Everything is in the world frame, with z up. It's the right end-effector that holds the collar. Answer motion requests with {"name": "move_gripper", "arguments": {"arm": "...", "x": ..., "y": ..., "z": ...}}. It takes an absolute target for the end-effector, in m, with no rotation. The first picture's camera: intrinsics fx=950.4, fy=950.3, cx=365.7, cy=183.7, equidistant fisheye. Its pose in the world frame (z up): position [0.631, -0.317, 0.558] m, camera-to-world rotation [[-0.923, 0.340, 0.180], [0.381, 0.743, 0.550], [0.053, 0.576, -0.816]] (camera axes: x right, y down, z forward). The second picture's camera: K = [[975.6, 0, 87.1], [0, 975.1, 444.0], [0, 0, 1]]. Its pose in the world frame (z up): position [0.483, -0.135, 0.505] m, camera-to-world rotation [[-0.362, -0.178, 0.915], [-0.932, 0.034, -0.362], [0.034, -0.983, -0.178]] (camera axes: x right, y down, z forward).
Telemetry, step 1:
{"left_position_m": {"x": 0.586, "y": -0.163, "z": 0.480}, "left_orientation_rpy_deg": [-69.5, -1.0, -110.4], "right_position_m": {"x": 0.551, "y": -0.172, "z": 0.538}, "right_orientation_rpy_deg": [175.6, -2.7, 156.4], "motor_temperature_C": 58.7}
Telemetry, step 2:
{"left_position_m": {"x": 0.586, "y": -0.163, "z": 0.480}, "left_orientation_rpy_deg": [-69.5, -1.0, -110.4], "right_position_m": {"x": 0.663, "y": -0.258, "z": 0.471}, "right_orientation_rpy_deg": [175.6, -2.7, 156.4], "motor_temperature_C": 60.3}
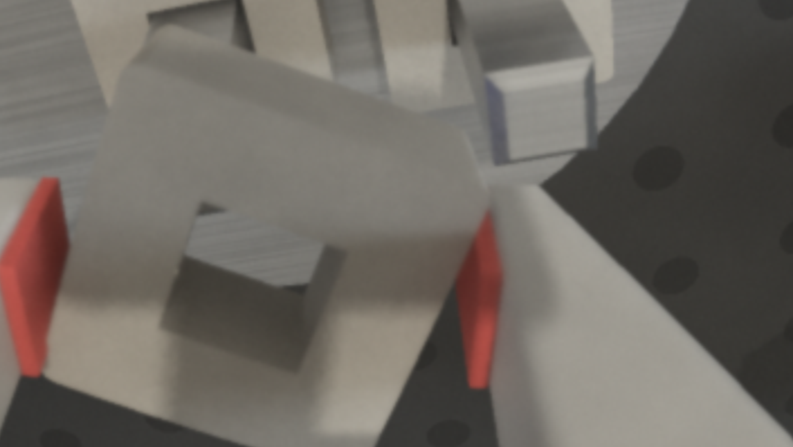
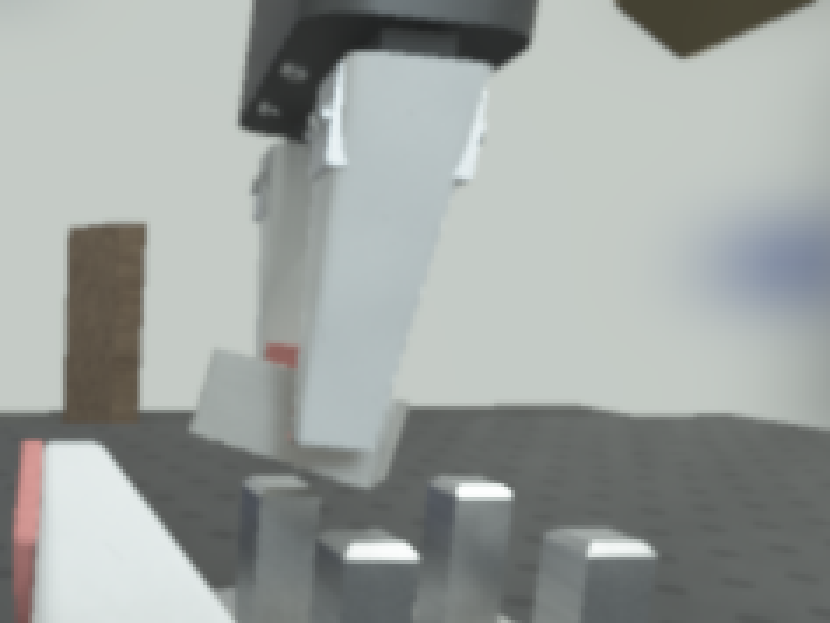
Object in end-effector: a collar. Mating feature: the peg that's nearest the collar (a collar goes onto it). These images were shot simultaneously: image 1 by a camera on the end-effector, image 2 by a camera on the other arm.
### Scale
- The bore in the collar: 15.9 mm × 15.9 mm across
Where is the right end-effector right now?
{"x": 0.663, "y": -0.258, "z": 0.471}

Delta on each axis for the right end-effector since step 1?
{"x": 0.112, "y": -0.086, "z": -0.067}
